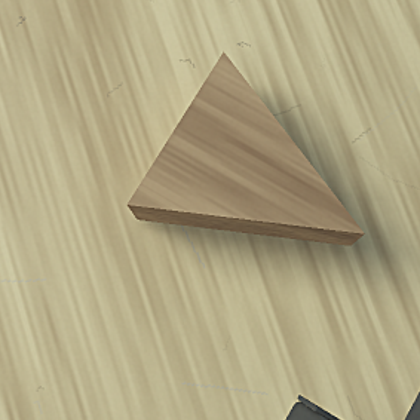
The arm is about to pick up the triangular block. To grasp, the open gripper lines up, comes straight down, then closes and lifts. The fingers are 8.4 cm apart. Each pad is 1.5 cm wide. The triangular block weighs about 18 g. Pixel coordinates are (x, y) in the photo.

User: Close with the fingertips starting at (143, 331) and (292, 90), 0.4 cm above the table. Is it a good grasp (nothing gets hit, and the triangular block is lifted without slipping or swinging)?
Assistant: Yes
